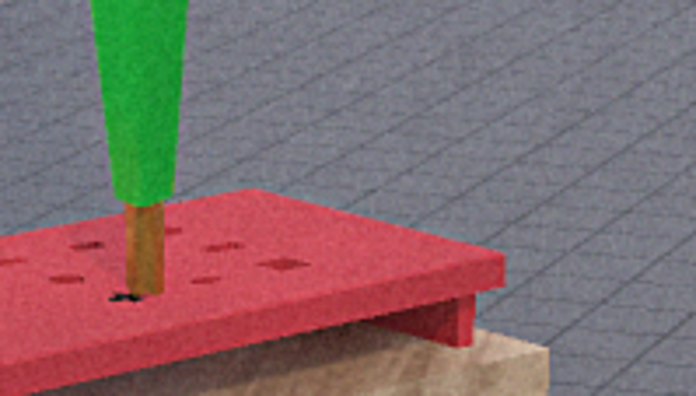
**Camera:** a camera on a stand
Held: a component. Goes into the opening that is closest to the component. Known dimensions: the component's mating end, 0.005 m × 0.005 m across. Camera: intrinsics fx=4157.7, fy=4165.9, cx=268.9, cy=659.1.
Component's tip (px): [146, 289]
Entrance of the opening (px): [126, 297]
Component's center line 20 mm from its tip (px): [142, 136]
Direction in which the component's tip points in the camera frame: [0.01, 0.87, 0.49]

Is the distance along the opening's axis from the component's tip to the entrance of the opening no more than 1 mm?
Yes
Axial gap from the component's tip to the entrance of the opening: 1 mm
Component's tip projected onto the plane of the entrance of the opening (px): [146, 293]
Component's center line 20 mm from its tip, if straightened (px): [143, 127]

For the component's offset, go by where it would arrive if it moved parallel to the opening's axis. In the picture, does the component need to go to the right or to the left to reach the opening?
It needs to go to the left.

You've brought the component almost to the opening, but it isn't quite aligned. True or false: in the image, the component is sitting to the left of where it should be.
False

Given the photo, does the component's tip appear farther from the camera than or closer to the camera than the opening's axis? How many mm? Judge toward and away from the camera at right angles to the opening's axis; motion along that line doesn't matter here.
2 mm farther

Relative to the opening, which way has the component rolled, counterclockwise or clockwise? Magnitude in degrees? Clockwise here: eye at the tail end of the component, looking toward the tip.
Unclear from this view: somewhere between 1 degree counterclockwise and 42 degrees counterclockwise. I'd look again from closer, or from another side.

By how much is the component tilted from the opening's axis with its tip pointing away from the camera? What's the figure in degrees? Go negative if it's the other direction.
10

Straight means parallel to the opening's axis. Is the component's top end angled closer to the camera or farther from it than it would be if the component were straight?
It's angled closer to the camera.
